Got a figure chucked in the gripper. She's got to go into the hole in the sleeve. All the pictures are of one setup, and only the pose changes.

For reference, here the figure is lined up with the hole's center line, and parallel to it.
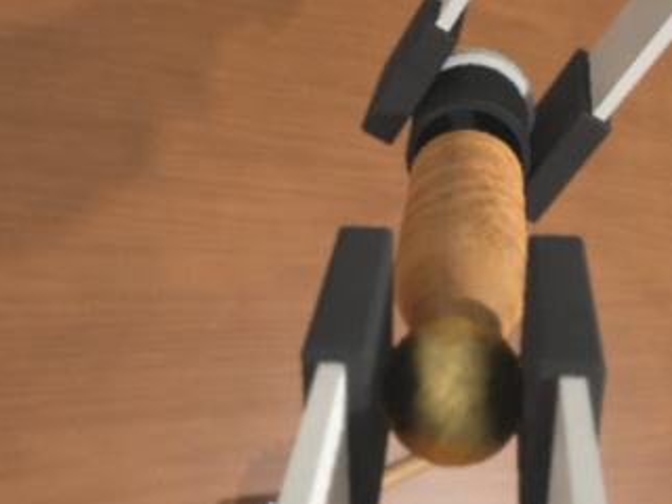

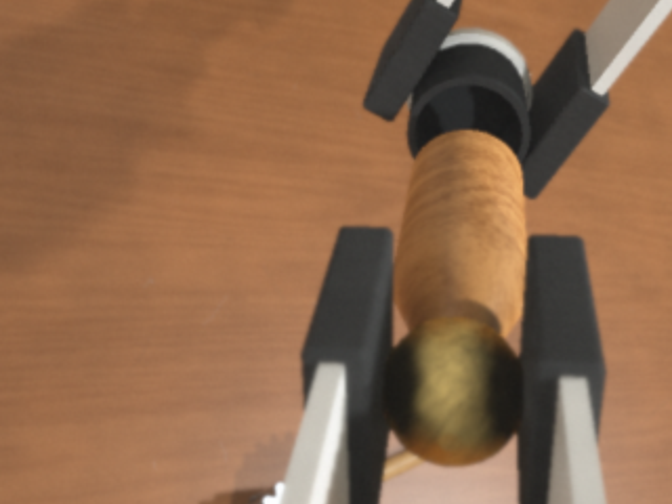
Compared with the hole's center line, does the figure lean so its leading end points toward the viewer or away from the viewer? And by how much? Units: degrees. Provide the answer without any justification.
1° toward
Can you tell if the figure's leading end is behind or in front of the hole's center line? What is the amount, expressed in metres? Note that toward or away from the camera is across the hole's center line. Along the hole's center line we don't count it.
0.0031 m behind
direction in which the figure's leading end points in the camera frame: [0.09, -0.44, 0.90]

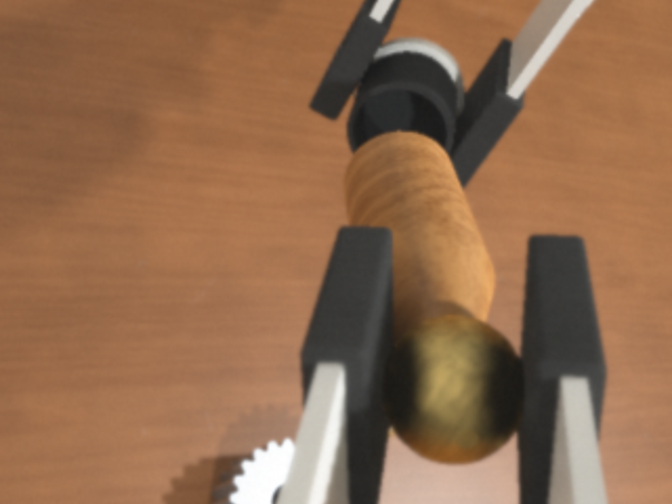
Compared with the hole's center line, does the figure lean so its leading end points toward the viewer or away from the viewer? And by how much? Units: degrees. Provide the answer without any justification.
3° away
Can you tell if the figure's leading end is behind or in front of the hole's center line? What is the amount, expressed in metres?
0.0057 m in front
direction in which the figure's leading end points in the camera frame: [-0.12, -0.43, 0.90]
